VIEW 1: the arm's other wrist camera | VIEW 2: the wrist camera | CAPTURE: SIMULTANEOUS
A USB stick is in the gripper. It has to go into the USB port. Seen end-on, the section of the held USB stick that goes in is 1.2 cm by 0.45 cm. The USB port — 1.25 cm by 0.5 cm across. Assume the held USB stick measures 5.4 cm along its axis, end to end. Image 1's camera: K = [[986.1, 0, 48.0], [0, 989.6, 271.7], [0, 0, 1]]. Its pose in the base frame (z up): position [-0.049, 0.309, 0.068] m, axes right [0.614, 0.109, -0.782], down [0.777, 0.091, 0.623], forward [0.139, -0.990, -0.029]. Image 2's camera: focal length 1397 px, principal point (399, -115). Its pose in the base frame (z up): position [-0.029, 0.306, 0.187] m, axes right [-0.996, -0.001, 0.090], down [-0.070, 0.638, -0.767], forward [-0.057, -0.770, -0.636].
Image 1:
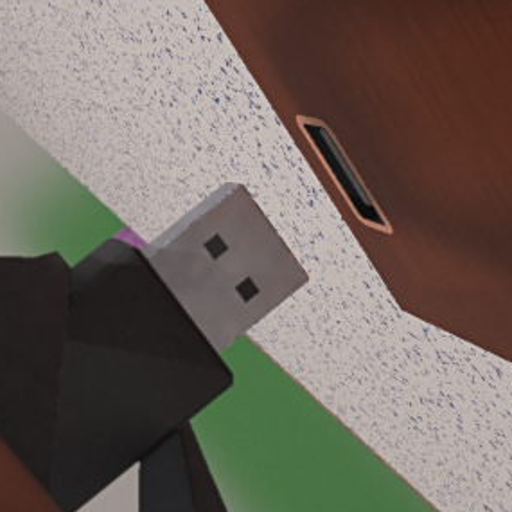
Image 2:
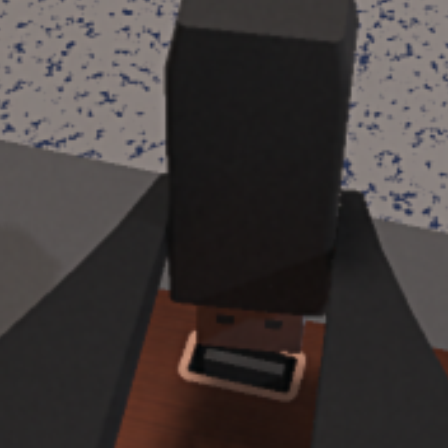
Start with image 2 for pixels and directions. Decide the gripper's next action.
Roll the USB stick 7° clockwise, as seen from its back end. Move the USB stick 0.8 mm to the left and 2.0 mm further from the camera. Then push it straight in.
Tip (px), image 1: (269, 229)
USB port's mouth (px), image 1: (344, 174)
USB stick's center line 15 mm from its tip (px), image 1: (150, 324)
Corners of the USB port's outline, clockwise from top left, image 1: (301, 122), (325, 127), (387, 226), (361, 217)
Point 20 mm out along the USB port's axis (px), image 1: (189, 298)
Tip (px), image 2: (250, 332)
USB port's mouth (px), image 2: (242, 364)
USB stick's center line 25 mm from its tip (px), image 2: (257, 197)
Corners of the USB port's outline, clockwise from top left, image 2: (198, 335), (298, 357), (288, 394), (185, 371)
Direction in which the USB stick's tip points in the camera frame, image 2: [-0.09, 0.76, 0.64]
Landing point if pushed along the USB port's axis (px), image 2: (249, 379)
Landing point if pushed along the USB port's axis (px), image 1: (346, 166)
